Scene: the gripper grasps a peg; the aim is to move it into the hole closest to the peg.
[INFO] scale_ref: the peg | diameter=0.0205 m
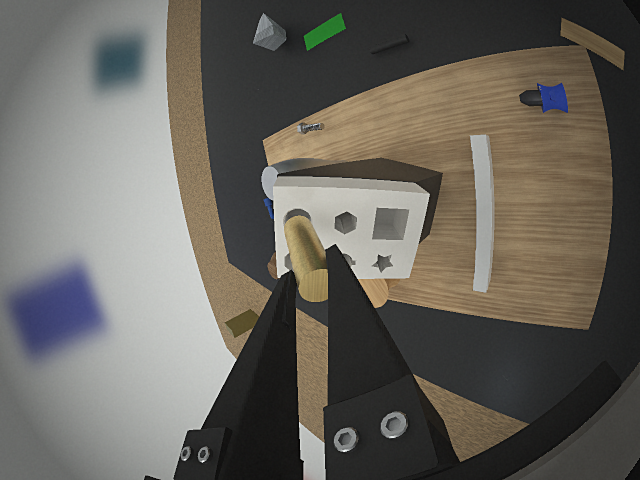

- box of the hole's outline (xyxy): [284, 209, 311, 234]
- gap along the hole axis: 20 mm
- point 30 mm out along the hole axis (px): [296, 240]
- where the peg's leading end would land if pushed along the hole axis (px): [299, 217]

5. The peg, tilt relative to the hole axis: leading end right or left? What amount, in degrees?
11° left

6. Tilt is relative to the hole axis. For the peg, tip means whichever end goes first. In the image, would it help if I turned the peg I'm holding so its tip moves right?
Yes
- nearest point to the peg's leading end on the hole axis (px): [296, 233]
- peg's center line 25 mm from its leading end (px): [304, 246]
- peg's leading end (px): [298, 229]

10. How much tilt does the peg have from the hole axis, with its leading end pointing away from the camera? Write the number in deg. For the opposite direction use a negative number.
2

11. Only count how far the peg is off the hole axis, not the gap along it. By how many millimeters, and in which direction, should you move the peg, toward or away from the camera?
4 mm away from the camera
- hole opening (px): [298, 222]
